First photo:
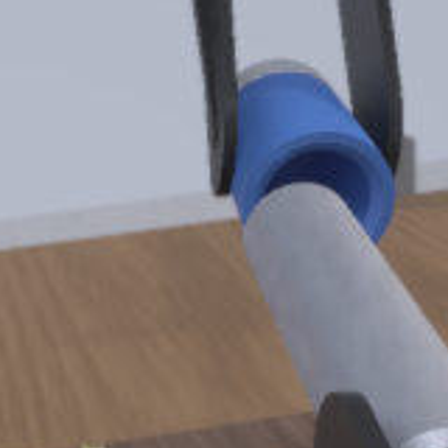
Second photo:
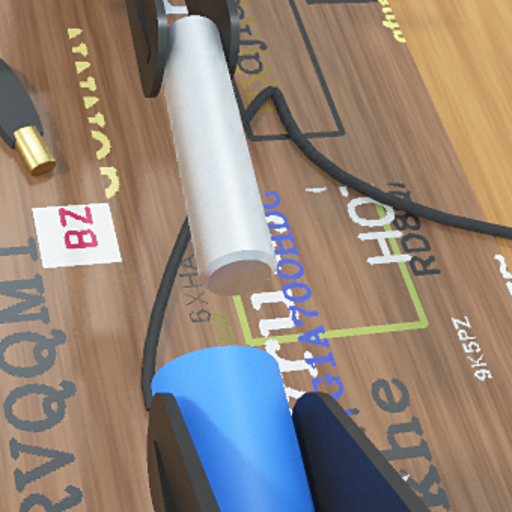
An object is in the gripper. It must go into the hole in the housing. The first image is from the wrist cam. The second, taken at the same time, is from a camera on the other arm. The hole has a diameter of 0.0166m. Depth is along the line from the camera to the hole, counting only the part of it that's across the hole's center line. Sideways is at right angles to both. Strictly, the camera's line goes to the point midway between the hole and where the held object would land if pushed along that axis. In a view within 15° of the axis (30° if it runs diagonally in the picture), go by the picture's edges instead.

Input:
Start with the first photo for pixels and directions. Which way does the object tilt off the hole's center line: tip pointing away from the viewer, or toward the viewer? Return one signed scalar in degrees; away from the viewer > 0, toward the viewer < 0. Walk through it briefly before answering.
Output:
If it were straight, the object would be seen about 25° from end-on
It's seen about 23° from end-on
Its rear end leans 25 - 23 = 2° toward the viewer, so its tip points away from the viewer
Answer: +2
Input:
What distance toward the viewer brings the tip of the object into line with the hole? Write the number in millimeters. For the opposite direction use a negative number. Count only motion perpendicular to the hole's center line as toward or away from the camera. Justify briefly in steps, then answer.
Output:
The first photo: tip at (296, 232), hole at (318, 205)
The second photo: tip at (239, 278), hole at (214, 379)
Let g be the gap along the axis, d the offset away from the first photo's camera, and s the offset to the right in the first photo
s ≈ -4.5 mm
In the first photo it looks 1.8 mm out along the axis: 0.41 g + 0.91 d + 0.03 s = 1.8
In the second photo it looks 18.7 mm out along the axis: 0.88 g - 0.31 d + 0.35 s = 18.7
Solving: g = 20.5 mm, d = -7.1 mm
Answer: -7.1
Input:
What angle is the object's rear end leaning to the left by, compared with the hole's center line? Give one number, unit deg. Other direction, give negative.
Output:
-1
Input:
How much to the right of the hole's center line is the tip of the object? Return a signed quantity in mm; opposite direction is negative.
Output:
-4.5
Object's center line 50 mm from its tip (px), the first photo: (388, 397)
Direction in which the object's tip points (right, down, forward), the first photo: [0.02, -0.45, 0.89]
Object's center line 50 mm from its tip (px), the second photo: (200, 101)
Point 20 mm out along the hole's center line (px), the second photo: (197, 293)
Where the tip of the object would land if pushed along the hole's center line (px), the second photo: (259, 367)
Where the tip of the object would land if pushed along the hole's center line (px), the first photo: (272, 181)
